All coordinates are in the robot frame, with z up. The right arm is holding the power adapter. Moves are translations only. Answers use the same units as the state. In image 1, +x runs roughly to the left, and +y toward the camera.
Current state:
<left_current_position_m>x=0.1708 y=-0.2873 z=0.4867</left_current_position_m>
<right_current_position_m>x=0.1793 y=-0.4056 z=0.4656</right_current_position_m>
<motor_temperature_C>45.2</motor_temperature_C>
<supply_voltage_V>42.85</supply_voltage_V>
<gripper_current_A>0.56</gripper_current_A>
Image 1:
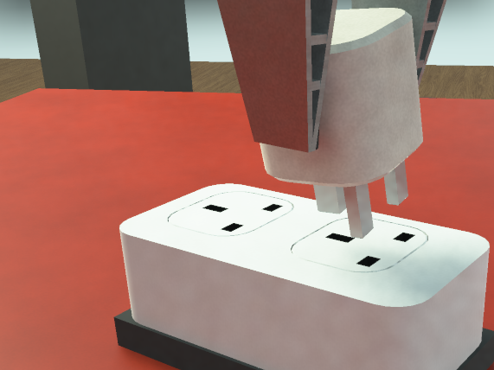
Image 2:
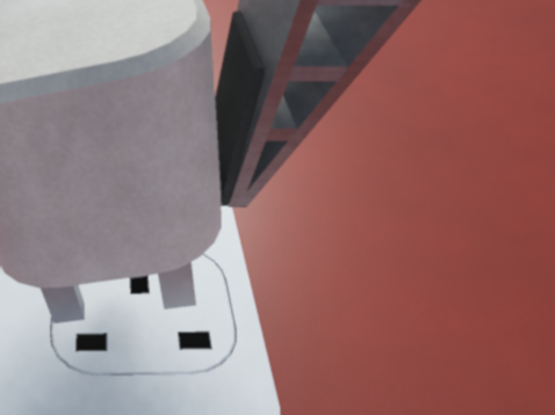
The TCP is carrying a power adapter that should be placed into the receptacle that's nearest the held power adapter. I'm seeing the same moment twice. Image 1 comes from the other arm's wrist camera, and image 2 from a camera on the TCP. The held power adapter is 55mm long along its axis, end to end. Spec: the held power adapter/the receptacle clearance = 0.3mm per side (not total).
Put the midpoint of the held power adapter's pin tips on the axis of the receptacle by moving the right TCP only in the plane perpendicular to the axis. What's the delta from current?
x=-0.0020 y=-0.0035 z=0.0000
